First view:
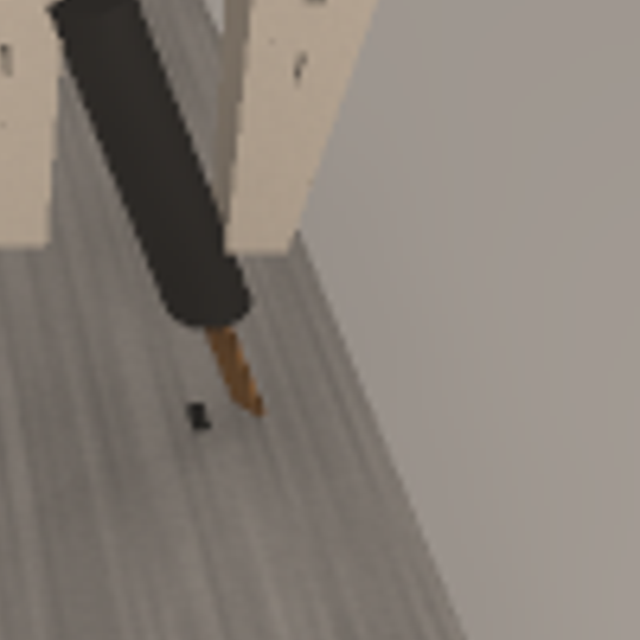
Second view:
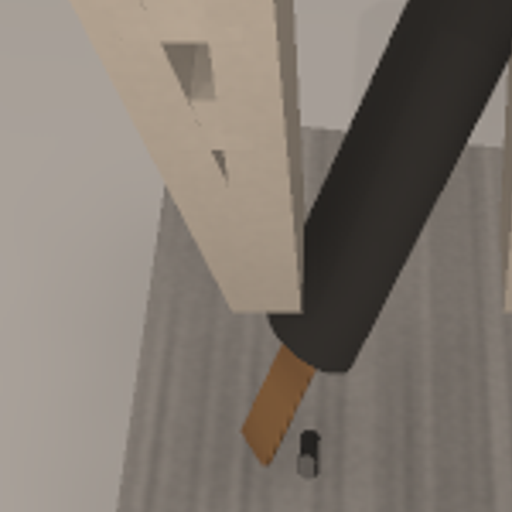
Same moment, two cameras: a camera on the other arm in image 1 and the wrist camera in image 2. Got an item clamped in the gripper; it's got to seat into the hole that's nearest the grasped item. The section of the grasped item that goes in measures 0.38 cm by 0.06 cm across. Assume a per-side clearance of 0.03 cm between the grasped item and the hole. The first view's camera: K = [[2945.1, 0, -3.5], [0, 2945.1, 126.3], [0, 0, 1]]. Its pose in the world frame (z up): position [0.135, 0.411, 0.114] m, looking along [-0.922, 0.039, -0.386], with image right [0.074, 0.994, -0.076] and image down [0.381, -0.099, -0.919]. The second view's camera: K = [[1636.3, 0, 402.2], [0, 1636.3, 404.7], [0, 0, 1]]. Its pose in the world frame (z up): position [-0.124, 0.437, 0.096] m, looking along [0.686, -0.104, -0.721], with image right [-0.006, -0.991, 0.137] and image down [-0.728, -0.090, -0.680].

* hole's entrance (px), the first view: [198, 417]
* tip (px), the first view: [249, 407]
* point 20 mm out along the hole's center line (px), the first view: [183, 161]
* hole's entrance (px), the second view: [309, 454]
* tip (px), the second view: [254, 448]
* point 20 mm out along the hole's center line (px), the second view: [342, 231]
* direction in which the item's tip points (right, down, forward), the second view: [-0.40, 0.74, 0.54]
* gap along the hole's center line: 0.3 mm
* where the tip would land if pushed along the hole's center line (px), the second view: [254, 450]
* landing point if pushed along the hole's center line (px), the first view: [249, 410]
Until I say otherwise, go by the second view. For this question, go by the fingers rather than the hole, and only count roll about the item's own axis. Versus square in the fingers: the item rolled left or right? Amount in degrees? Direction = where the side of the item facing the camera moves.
right, 32°
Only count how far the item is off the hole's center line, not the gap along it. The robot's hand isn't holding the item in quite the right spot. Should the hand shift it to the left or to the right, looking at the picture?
It should shift it to the right.
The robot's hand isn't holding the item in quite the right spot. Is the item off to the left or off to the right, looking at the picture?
It's off to the left.
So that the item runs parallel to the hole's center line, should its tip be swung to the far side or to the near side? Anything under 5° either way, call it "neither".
far side
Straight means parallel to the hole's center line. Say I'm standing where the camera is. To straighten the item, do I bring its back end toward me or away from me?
Toward
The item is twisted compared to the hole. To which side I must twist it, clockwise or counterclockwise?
Clockwise
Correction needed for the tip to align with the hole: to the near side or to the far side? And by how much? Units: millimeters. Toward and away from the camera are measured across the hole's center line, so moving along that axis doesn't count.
far side, 0.3 mm
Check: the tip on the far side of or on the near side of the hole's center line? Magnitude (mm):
near side, 0.3 mm
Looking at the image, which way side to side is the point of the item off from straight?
Left
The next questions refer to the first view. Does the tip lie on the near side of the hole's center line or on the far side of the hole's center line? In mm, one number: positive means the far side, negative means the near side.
0.6
